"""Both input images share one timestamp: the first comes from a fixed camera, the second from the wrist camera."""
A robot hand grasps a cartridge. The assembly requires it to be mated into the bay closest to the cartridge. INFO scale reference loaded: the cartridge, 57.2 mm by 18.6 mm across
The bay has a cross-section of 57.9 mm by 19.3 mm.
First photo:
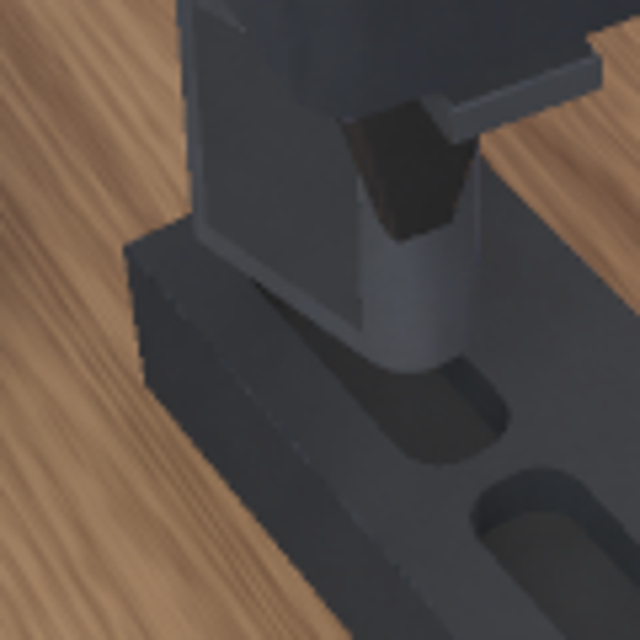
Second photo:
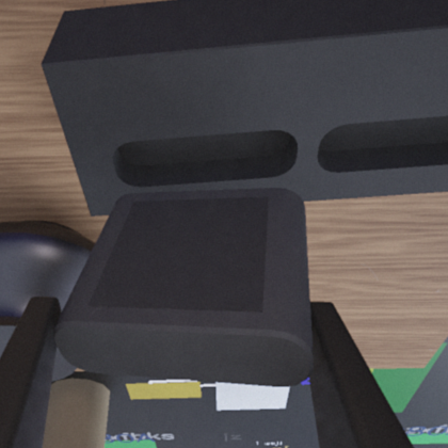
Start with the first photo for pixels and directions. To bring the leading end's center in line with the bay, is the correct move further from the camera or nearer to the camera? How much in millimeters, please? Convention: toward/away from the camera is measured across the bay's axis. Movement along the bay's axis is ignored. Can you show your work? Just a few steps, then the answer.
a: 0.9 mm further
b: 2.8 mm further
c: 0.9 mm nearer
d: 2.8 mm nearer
The first photo: leading end at (331, 282), bay at (375, 338)
The second photo: leading end at (206, 213), bay at (204, 160)
Let g be the gap along the axis, d the offset away from the first photo's camera, and s the offset to the right in the first photo
s ≈ -6.3 mm
In the first photo it looks 9.0 mm out along the axis: 0.67 g + 0.74 d + 0.01 s = 9.0
In the second photo it looks 16.1 mm out along the axis: 0.65 g - 0.39 d - 0.66 s = 16.1
Solving: g = 16.7 mm, d = -2.8 mm
Final answer: b

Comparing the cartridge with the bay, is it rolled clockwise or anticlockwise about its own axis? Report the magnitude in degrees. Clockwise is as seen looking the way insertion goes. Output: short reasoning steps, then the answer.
Across its leading end, its midline runs from (288, 303) to (374, 263)
Matched to the bay, that would run from (285, 300) to (377, 265)
So it's rolled about 6° anticlockwise
Final answer: Anticlockwise, 6°

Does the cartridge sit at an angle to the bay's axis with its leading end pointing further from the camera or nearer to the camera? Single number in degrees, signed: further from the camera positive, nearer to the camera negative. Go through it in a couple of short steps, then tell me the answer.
Leading end at (331, 282)
20 mm back along its center line: (327, 171)
If it were straight, that would be at (324, 190)
The difference has a component of 22.0 px further from the camera
At about 4.78 px/mm, that's 22.0 / 4.78 = 4.6 mm
Its tail end leans asin(4.6 / 20) = 13° that way, so its leading end points nearer to the camera
Final answer: -13

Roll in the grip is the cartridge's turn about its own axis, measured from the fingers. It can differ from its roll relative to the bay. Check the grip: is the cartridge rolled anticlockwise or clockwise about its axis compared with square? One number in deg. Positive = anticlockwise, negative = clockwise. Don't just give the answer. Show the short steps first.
Across its leading end, its midline runs from (288, 303) to (374, 263)
Square in the fingers, that would run from (282, 297) to (380, 268)
So it's rolled about 13° anticlockwise
Final answer: +13

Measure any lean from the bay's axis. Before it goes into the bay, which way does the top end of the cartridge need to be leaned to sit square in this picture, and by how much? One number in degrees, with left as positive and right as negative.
2°
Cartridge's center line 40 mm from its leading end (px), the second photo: (181, 323)
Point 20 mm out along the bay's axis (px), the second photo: (207, 205)
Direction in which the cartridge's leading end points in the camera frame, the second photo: [0.20, -0.57, 0.80]
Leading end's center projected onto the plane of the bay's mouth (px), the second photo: (203, 176)
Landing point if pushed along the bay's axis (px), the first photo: (337, 355)

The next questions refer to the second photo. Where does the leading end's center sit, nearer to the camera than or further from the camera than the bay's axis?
Further

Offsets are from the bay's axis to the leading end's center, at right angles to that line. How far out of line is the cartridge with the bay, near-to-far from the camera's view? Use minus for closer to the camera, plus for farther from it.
+6.9 mm
